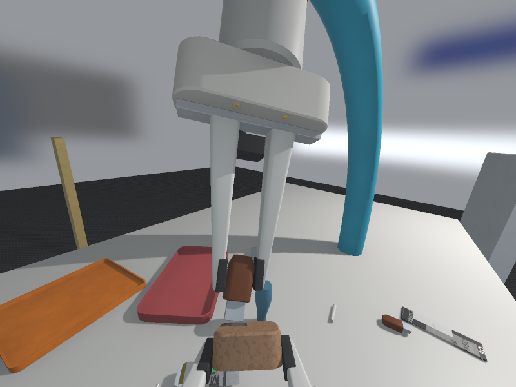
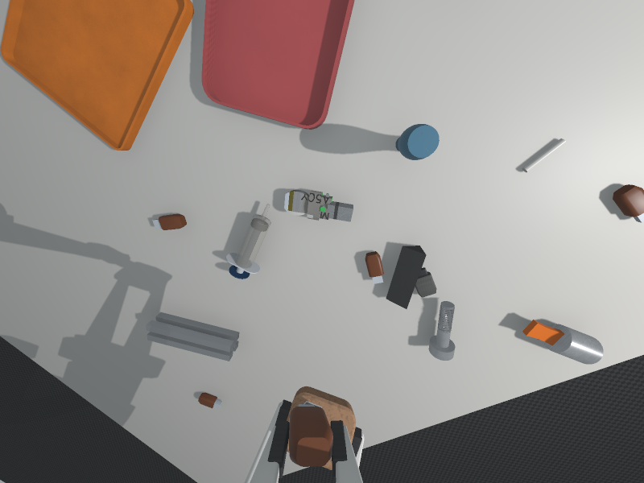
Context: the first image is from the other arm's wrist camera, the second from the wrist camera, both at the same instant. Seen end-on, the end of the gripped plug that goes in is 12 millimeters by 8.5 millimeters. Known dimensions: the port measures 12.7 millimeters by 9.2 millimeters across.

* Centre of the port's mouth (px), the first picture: [237, 324]
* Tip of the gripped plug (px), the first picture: [232, 319]
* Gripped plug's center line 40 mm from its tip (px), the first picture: [242, 256]
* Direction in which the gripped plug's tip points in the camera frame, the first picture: [-0.12, 0.91, -0.40]
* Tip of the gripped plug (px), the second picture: [305, 412]
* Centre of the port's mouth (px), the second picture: [311, 413]
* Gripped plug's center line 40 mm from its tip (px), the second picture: [312, 451]
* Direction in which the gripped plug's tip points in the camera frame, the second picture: [-0.14, 0.29, 0.95]
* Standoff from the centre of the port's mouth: 2.8 mm
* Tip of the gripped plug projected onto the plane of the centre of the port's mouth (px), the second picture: [306, 411]
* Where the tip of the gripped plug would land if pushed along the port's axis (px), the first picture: [232, 324]

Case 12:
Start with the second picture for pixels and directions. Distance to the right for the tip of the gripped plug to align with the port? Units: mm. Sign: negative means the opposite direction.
3.2

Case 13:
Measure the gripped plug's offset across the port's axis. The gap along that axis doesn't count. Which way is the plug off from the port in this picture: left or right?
left

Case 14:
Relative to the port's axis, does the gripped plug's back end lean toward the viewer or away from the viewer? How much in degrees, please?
Away, 1°

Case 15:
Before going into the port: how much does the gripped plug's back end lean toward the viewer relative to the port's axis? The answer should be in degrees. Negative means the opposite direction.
-1

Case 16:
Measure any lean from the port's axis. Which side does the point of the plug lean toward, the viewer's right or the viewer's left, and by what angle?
The viewer's left, 9°

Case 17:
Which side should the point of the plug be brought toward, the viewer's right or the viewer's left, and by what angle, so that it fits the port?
The viewer's right, 9°

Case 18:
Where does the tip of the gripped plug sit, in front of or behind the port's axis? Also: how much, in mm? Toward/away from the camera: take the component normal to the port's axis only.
In front, 0.6 mm

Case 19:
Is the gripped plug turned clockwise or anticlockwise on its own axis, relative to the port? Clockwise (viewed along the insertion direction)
Anticlockwise

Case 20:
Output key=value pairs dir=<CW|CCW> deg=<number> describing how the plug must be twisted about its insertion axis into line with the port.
dir=CW deg=14
